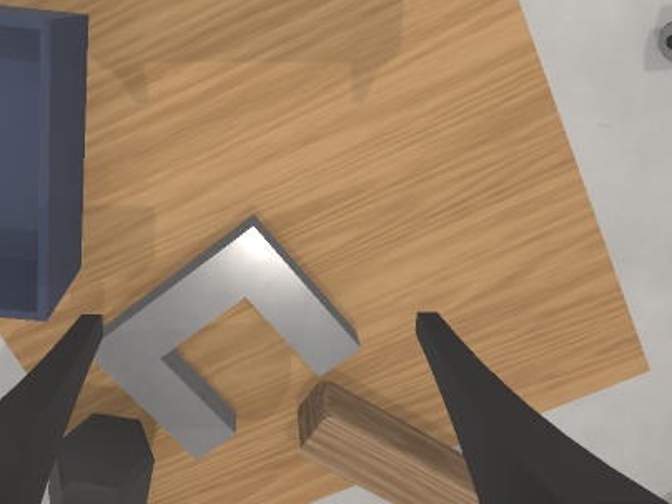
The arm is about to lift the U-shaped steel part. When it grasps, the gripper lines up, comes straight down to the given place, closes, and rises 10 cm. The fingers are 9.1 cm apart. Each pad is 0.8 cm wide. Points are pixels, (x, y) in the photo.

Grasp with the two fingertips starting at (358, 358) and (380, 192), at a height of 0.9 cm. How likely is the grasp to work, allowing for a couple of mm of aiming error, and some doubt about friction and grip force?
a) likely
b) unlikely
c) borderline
b
